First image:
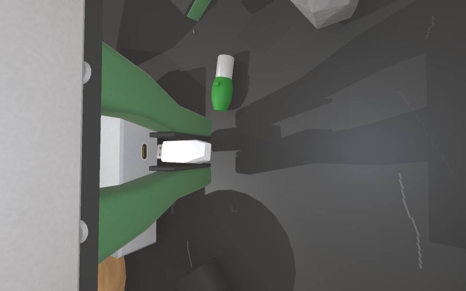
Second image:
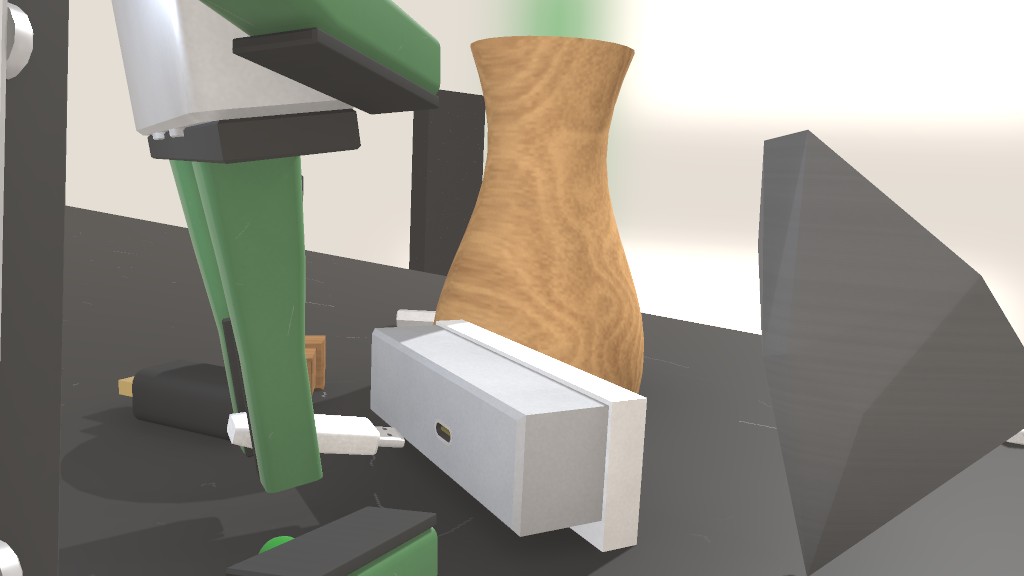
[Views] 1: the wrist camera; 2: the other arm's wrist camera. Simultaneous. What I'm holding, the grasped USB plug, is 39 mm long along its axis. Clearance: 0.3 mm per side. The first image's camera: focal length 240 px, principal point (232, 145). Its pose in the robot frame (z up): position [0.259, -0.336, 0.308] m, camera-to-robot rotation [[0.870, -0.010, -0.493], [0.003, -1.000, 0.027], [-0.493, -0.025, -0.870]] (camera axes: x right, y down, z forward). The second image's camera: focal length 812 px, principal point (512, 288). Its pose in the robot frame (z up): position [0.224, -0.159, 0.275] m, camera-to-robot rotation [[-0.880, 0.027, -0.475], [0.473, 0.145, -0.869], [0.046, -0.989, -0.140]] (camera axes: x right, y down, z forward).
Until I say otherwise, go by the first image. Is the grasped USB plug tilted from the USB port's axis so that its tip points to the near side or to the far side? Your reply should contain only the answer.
Far side
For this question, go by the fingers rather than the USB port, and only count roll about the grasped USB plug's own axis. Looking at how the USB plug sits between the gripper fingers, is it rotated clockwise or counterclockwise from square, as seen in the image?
Clockwise
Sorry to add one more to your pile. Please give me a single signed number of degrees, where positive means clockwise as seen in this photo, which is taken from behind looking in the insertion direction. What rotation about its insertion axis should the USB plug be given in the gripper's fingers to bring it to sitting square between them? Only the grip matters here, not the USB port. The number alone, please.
-5
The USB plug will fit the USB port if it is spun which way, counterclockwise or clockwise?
counterclockwise
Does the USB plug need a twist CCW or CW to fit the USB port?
It needs a 5° twist CCW.
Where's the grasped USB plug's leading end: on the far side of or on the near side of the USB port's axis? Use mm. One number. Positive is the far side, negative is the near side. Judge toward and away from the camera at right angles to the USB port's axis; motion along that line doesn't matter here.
0.0
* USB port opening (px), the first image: (144, 151)
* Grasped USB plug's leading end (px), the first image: (158, 151)
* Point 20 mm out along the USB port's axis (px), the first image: (169, 151)
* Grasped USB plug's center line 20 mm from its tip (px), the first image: (181, 151)
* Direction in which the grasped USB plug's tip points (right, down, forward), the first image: [-0.77, 0.01, 0.63]
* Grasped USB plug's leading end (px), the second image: (399, 437)
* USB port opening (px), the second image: (443, 432)
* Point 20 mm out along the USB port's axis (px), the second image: (364, 441)
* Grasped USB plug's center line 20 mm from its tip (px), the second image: (317, 433)
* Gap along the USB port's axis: 11.5 mm
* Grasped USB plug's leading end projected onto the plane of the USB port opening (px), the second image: (443, 432)
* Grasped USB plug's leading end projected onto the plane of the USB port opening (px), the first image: (144, 151)
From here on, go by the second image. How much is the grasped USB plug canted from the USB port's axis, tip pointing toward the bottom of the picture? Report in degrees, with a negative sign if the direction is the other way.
9
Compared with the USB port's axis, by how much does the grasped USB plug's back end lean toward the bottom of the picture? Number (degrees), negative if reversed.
-9
